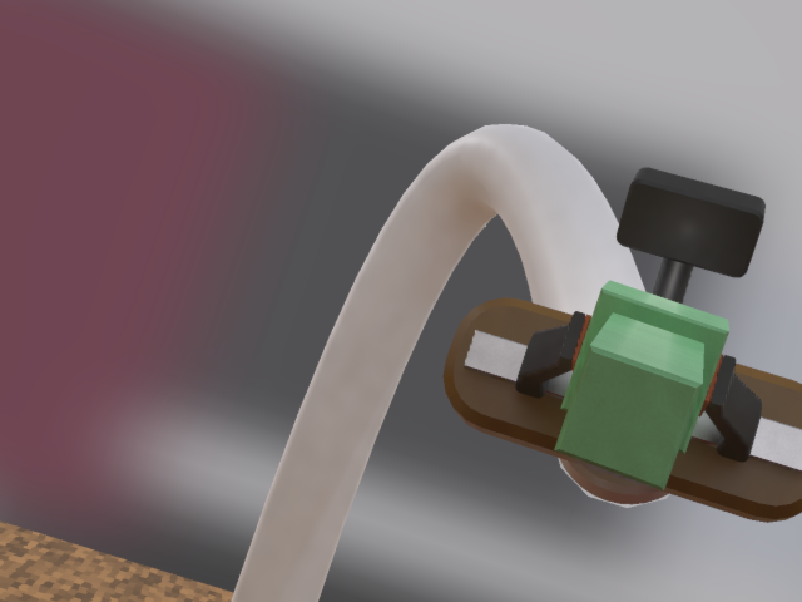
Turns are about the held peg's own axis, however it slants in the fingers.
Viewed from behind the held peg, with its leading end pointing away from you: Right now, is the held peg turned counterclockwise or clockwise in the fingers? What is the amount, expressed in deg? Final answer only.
counterclockwise, 3°
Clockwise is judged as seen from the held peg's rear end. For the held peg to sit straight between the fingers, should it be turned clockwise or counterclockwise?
clockwise
